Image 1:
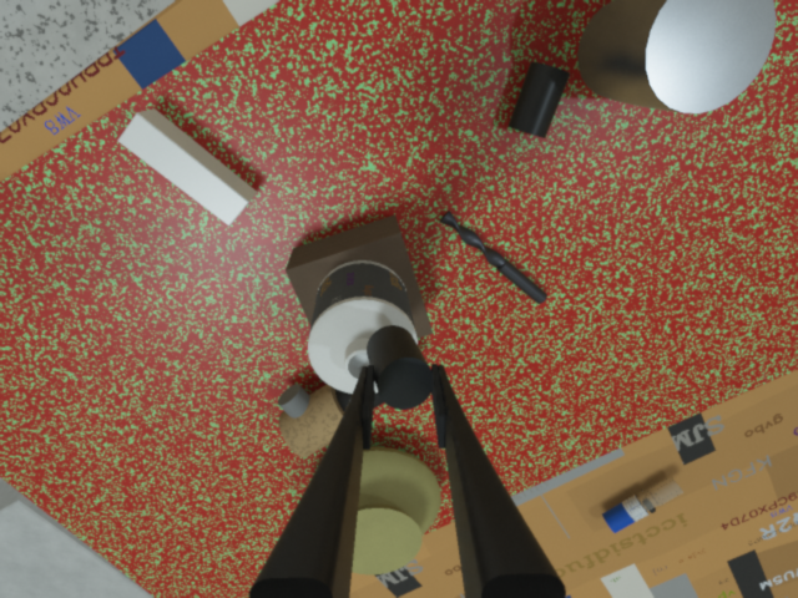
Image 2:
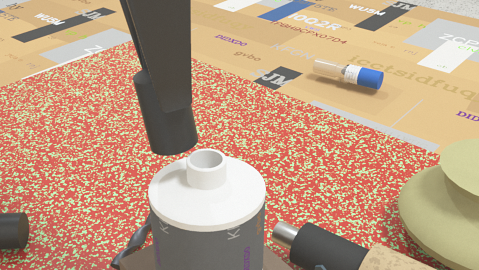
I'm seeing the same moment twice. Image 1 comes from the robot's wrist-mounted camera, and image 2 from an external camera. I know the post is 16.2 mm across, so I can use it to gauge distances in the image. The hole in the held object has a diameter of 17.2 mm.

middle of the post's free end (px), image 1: (363, 366)
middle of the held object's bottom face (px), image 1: (390, 348)
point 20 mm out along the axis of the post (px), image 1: (364, 395)
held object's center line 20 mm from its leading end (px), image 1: (400, 370)
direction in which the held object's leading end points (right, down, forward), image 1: [-0.18, -0.30, 0.94]
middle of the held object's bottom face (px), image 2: (174, 143)
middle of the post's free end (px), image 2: (206, 159)
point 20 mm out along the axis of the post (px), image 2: (205, 115)
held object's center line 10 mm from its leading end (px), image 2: (169, 122)
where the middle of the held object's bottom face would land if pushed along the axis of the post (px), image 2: (175, 149)
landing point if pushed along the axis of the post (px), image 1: (390, 344)
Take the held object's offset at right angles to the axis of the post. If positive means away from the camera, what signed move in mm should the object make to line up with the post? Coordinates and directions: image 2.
-8 mm
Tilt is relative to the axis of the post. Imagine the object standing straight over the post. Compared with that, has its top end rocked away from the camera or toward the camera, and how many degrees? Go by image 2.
Away from the camera, 4 degrees.
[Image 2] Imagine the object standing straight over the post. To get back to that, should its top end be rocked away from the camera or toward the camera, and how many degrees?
Toward the camera, 4 degrees.
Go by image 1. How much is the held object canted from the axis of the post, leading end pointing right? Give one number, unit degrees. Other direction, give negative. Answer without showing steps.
-6
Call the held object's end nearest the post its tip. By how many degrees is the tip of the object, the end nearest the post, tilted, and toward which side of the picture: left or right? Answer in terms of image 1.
6° to the left
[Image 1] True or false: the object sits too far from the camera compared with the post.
False
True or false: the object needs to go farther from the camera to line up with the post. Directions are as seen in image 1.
True
